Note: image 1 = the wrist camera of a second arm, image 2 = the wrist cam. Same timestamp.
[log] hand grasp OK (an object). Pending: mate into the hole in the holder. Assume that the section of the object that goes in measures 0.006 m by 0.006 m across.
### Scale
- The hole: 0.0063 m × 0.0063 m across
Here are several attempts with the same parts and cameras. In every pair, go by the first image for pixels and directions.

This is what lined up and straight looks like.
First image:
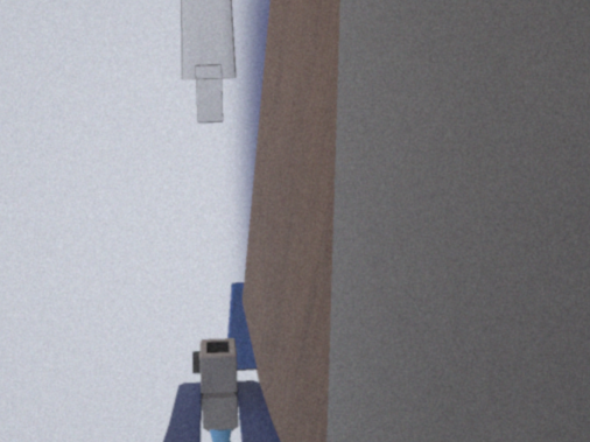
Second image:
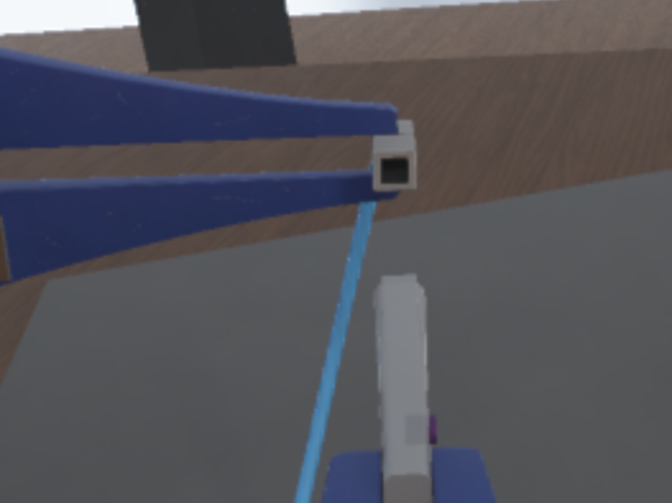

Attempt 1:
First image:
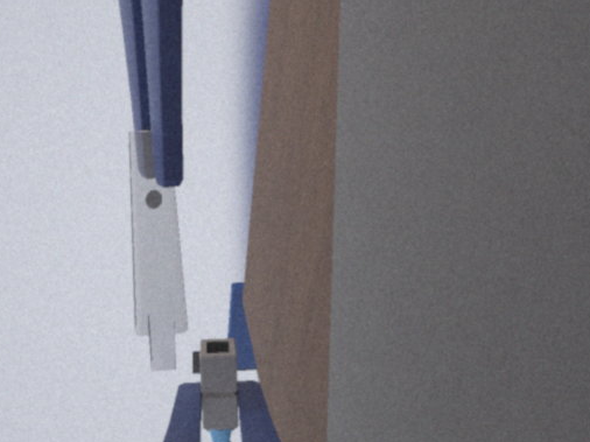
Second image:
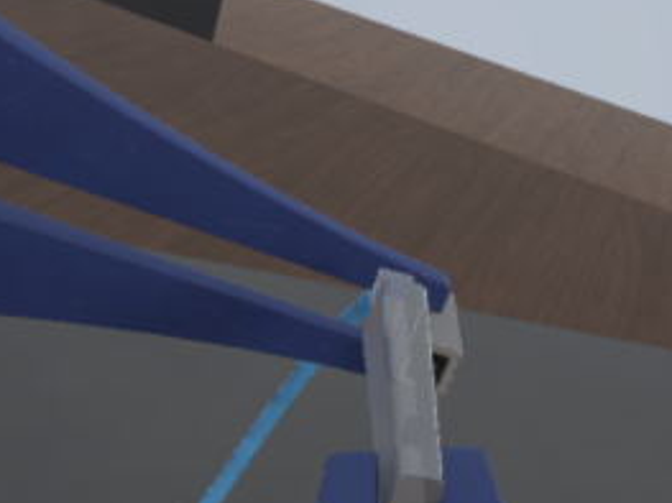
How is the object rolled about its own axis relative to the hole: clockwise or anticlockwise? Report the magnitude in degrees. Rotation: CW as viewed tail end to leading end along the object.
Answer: Anticlockwise, 5°
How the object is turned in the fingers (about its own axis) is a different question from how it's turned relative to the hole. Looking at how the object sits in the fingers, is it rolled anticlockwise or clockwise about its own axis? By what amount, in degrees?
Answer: Clockwise, 19°
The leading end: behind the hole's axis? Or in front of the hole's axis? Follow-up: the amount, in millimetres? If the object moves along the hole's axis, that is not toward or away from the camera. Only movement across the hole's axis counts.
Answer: In front, 11.1 mm
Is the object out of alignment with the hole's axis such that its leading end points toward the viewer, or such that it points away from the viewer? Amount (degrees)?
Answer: Toward, 2°
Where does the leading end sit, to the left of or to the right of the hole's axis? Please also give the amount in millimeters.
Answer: Left, 14.1 mm
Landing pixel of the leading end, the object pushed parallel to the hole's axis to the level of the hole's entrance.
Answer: (164, 373)
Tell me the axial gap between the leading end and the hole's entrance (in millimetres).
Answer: 2.6 mm

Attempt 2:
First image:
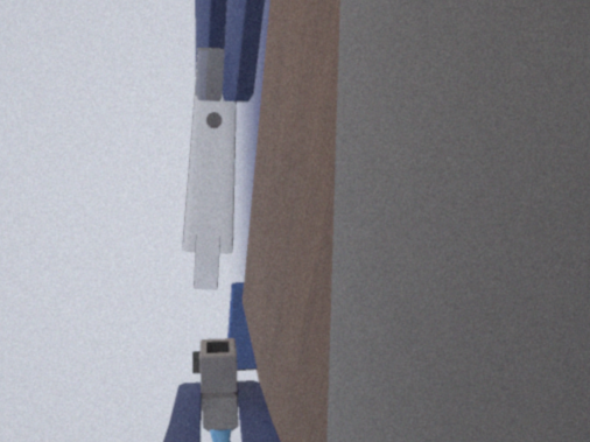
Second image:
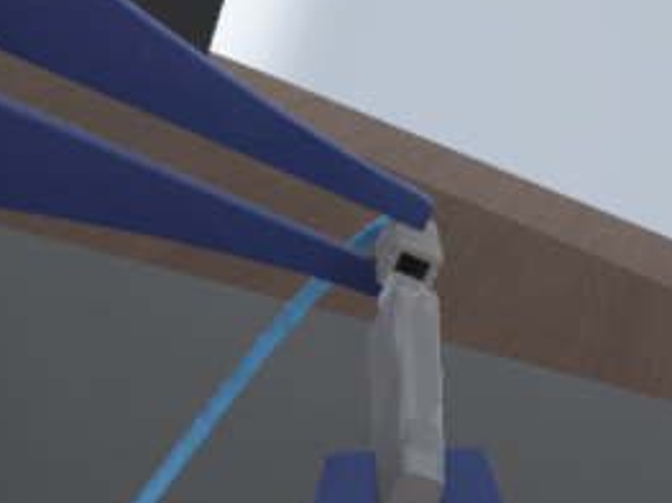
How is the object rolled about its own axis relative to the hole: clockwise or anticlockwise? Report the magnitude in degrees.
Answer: Clockwise, 1°
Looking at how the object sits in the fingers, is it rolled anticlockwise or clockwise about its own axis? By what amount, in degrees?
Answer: Clockwise, 27°
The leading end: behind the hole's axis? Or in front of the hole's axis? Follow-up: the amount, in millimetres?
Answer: In front, 3.6 mm
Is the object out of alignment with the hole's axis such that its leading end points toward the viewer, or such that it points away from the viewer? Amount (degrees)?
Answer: Toward, 2°
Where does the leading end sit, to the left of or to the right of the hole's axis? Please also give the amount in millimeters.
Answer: Left, 2.6 mm
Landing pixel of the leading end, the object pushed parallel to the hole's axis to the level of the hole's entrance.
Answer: (208, 354)
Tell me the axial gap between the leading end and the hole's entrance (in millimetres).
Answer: 19.6 mm

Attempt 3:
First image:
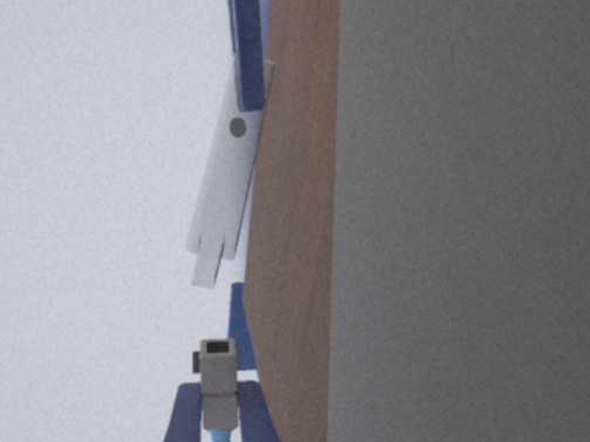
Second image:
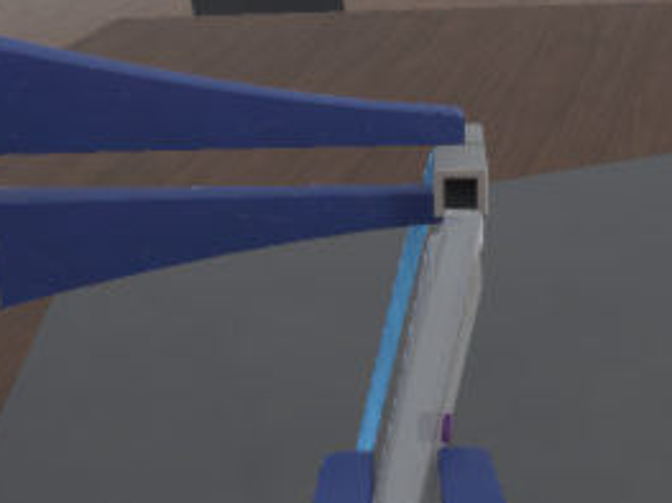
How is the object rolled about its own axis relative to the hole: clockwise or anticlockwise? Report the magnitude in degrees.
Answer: 0°
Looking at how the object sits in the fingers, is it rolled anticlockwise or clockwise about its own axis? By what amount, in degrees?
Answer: Anticlockwise, 2°
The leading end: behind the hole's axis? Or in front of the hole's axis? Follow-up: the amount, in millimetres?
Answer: Behind, 0.2 mm
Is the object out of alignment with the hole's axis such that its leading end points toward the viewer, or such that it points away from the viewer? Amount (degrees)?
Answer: Away, 11°
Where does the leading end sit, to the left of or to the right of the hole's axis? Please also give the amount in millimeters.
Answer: Left, 3.3 mm
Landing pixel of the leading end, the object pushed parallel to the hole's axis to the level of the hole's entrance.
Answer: (205, 347)
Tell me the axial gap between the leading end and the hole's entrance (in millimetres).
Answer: 19.3 mm

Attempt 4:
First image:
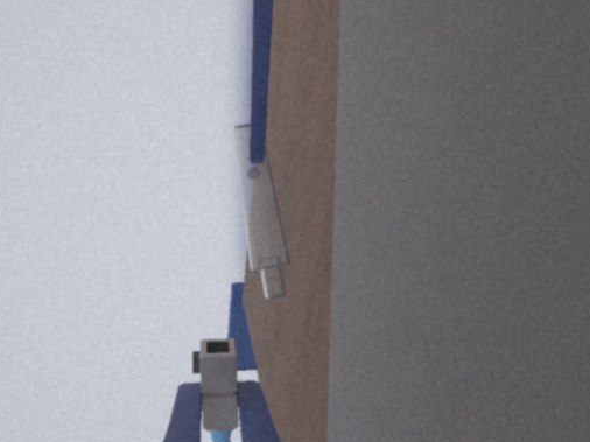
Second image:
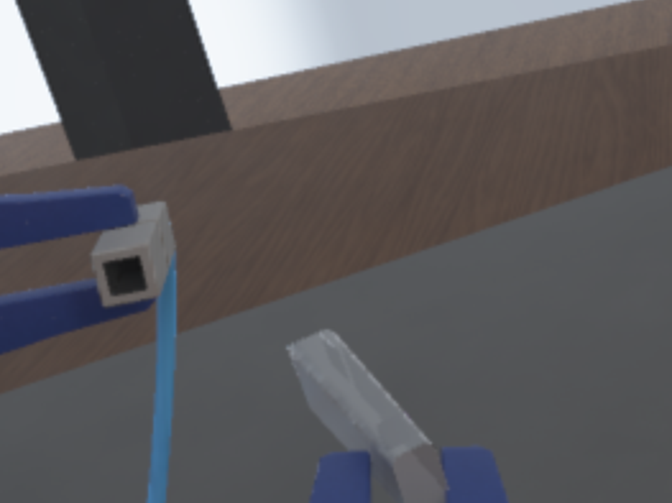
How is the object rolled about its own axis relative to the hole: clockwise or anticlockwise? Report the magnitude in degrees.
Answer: Anticlockwise, 7°
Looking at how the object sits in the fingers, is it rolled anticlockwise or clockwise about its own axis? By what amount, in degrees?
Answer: Anticlockwise, 17°
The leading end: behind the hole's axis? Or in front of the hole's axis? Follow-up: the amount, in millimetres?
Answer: Behind, 28.6 mm
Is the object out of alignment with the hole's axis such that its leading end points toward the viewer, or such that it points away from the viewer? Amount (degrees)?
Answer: Toward, 15°
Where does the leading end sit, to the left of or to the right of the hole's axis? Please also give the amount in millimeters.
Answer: Right, 17.3 mm
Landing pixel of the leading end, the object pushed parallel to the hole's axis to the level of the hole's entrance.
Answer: (275, 302)
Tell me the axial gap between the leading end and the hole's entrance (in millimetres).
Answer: 2.1 mm

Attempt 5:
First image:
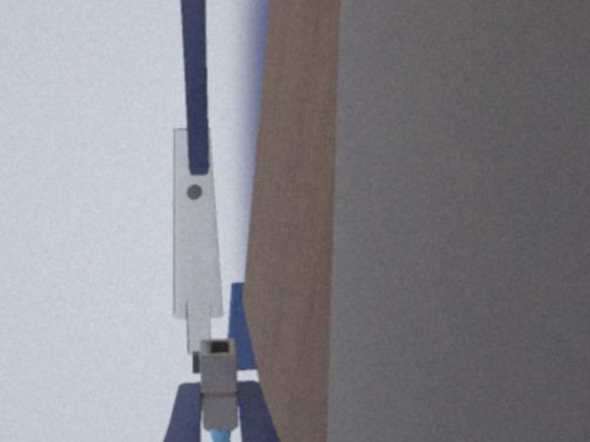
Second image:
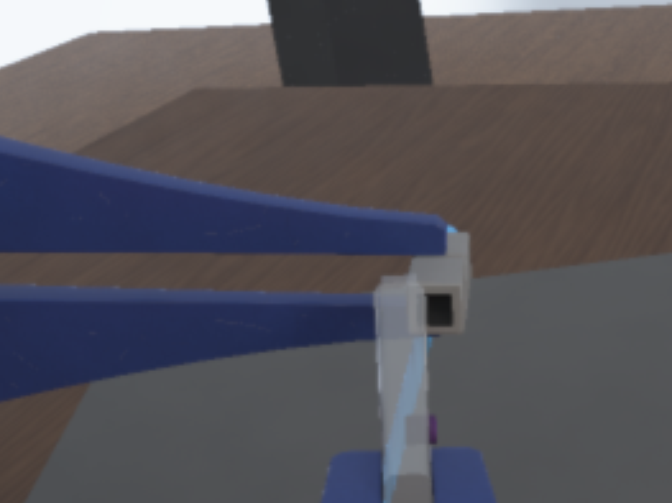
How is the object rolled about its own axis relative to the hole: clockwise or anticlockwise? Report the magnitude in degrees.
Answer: Clockwise, 1°
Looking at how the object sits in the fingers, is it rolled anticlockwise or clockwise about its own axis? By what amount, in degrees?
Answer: 0°
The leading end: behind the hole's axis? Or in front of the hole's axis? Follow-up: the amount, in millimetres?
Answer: In front, 5.5 mm
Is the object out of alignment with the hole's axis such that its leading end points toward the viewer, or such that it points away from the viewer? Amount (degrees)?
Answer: Toward, 8°
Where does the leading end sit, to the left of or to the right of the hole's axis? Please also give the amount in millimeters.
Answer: Left, 4.8 mm
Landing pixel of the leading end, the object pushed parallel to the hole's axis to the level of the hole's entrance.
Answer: (200, 358)
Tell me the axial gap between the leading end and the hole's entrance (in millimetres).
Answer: 2.4 mm
